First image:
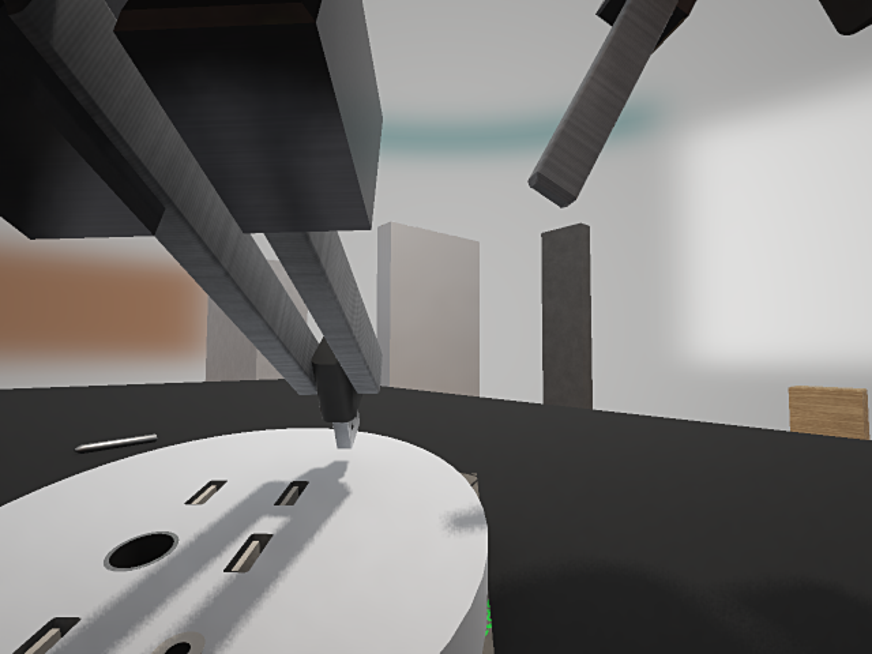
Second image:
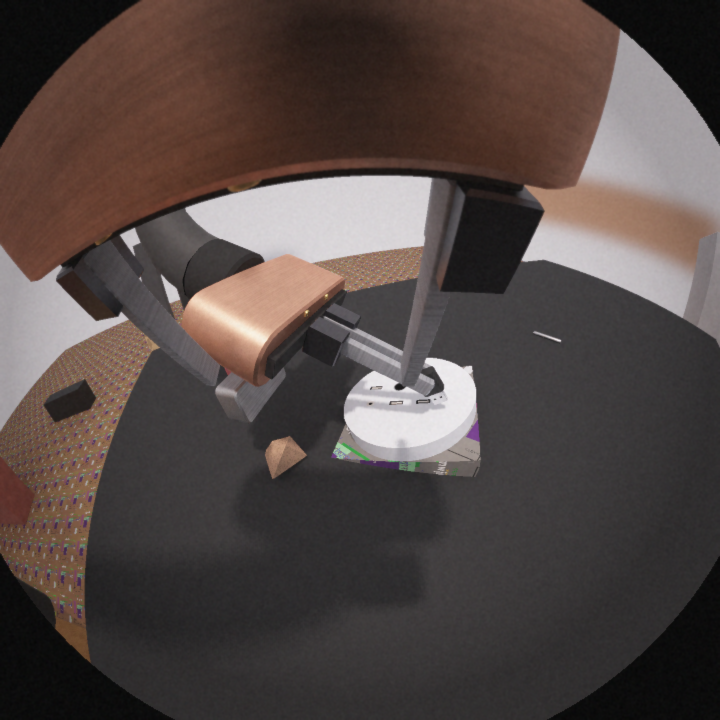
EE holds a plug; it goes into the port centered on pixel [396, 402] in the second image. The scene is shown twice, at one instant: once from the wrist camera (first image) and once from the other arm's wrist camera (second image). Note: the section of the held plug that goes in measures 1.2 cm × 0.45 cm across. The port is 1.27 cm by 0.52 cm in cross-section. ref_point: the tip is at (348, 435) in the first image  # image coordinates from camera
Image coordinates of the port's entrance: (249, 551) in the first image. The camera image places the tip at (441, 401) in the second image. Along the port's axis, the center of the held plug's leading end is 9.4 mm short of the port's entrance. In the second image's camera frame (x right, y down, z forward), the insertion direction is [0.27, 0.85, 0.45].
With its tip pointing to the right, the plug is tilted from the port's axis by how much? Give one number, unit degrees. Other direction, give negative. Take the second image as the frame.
20
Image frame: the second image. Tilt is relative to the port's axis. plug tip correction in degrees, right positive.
-20
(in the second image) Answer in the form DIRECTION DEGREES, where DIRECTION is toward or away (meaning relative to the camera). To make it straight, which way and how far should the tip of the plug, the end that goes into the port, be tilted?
away 5
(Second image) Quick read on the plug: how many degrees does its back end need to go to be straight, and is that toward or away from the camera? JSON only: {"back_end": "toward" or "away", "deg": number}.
{"back_end": "toward", "deg": 5}
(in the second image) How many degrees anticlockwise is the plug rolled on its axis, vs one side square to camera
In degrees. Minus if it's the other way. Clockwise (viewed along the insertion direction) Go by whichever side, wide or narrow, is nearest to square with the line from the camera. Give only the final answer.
-23
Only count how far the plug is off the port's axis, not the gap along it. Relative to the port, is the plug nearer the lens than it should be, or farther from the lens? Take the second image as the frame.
Nearer
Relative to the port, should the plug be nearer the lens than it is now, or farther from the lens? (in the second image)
Farther
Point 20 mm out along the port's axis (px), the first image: (243, 463)
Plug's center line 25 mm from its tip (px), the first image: (338, 366)
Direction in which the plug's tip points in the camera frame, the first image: [0.01, 0.88, 0.48]
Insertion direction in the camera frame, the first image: [0.00, 0.99, 0.14]
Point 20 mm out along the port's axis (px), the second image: (391, 385)
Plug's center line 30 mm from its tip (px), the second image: (423, 374)
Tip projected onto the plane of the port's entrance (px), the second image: (442, 409)
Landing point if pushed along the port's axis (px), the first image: (350, 464)
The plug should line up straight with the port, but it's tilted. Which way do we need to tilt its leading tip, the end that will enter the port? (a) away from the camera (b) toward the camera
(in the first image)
b
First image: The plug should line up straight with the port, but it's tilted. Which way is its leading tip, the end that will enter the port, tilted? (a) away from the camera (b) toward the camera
a
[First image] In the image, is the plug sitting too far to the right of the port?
Yes
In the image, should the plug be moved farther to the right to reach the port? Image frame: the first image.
No
